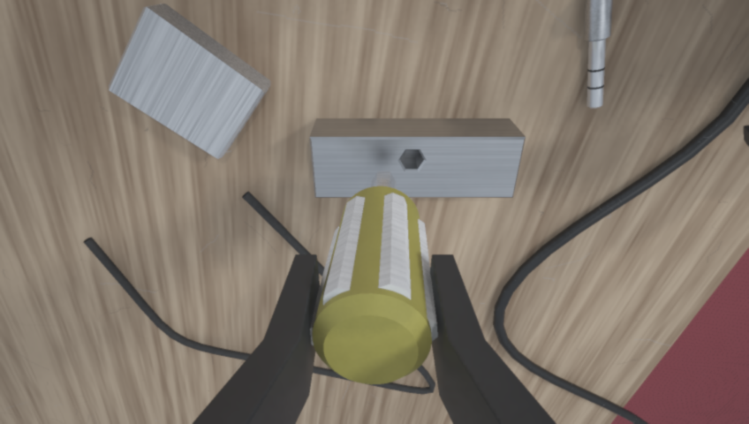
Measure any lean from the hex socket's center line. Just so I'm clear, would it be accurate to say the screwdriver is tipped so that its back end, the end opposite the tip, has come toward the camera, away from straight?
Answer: Yes

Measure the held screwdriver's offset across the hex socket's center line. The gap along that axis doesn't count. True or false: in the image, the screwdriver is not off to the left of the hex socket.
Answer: False

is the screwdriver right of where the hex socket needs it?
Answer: no

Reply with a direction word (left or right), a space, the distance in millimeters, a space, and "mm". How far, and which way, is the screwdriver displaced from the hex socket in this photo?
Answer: left 13 mm

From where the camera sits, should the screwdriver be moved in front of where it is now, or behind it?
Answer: in front

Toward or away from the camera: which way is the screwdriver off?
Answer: Away from the camera

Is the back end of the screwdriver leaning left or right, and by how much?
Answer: Left, 2.4°
